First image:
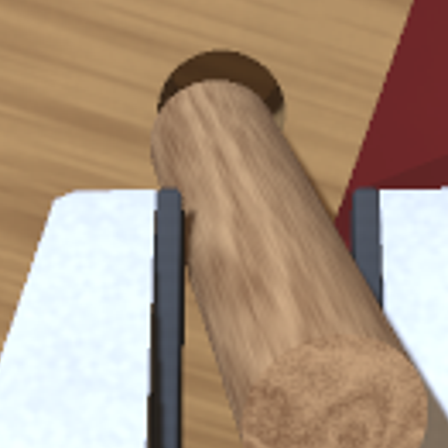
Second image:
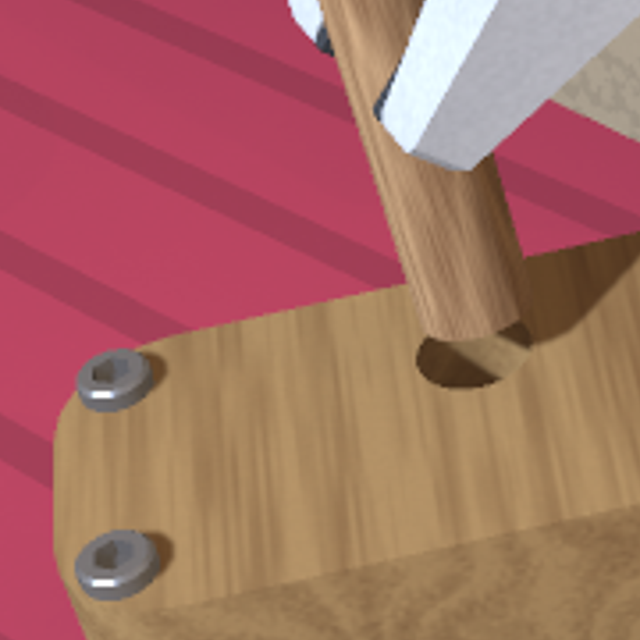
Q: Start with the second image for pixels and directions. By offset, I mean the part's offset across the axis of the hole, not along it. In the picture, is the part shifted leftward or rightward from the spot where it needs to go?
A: It's shifted rightward.
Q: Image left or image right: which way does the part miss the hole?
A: Image right
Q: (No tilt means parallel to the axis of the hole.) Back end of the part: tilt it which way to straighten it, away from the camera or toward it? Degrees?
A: Toward the camera, 9°
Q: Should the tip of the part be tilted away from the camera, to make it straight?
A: Yes
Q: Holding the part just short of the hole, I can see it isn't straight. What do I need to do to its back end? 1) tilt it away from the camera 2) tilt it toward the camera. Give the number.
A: 2
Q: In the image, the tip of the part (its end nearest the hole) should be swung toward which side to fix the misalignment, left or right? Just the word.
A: left
